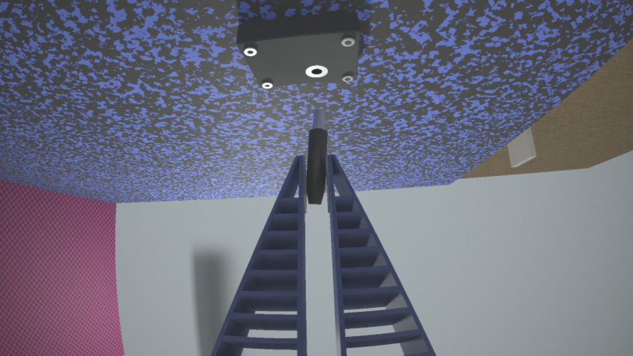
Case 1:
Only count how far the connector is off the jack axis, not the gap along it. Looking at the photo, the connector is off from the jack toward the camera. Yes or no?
Yes
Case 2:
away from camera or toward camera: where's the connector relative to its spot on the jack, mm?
toward camera, 6 mm
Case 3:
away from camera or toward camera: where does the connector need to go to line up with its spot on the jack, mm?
away from camera, 6 mm
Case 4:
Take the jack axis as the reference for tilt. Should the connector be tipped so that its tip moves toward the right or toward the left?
Its tip should move toward the left.
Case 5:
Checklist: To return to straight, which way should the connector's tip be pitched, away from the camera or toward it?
The tip should be pitched 3° away from the camera.
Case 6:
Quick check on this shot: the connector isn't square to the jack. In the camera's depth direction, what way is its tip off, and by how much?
Toward the camera, 3°
